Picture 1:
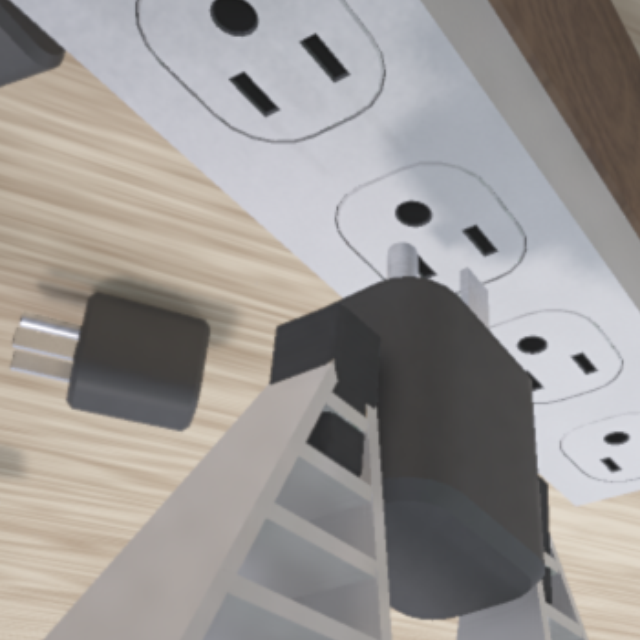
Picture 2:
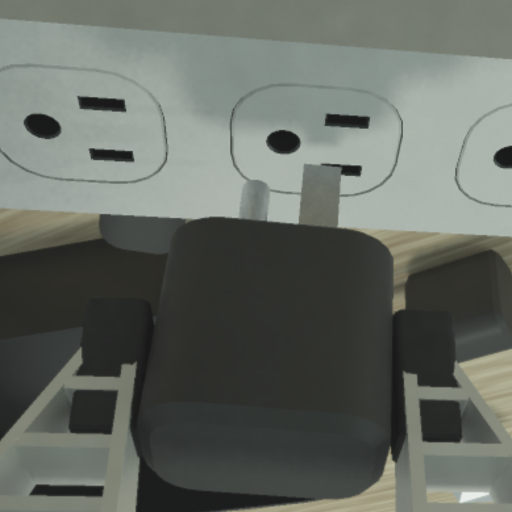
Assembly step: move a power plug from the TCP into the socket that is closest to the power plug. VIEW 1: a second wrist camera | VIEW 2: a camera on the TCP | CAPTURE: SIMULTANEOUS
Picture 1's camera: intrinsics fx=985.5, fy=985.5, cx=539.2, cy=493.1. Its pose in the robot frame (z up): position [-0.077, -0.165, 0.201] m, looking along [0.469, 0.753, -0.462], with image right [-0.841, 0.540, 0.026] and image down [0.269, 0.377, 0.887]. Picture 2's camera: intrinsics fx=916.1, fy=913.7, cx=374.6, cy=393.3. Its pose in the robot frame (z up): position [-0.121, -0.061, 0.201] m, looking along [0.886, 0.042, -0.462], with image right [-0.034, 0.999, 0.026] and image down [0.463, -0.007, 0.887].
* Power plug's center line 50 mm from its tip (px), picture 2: [265, 443]
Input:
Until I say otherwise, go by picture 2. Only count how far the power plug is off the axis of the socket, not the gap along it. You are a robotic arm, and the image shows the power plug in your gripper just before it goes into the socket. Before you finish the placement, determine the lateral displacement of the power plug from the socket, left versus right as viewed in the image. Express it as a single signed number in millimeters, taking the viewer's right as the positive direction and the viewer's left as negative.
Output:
-4.4 mm
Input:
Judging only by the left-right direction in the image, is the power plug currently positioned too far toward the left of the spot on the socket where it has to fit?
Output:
Yes
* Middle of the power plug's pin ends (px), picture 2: [290, 190]
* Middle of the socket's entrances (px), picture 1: [433, 235]
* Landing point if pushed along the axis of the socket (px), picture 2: [291, 137]
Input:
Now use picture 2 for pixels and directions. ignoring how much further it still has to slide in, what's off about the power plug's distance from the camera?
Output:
it's too close
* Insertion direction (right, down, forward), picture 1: [-0.03, -0.89, 0.46]
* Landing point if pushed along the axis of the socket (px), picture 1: [425, 216]
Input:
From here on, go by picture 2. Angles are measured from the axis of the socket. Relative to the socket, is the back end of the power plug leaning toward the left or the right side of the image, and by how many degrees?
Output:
Toward the left side, 3.2 degrees
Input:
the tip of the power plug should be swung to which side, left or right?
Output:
left
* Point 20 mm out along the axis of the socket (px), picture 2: [315, 232]
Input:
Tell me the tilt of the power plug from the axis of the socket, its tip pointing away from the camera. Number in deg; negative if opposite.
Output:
+4.1
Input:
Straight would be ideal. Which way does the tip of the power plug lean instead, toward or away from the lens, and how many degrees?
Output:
Away from the lens, 4.1°
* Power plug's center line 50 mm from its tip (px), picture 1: [422, 544]
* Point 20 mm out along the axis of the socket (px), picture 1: [429, 330]
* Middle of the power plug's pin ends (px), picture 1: [423, 274]
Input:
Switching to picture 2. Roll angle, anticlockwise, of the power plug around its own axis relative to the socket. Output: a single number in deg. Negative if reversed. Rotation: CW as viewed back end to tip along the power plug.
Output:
+0.5
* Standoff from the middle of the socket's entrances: 12.3 mm
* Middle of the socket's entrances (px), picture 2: [315, 144]
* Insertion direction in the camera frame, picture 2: [-0.03, -0.89, 0.46]
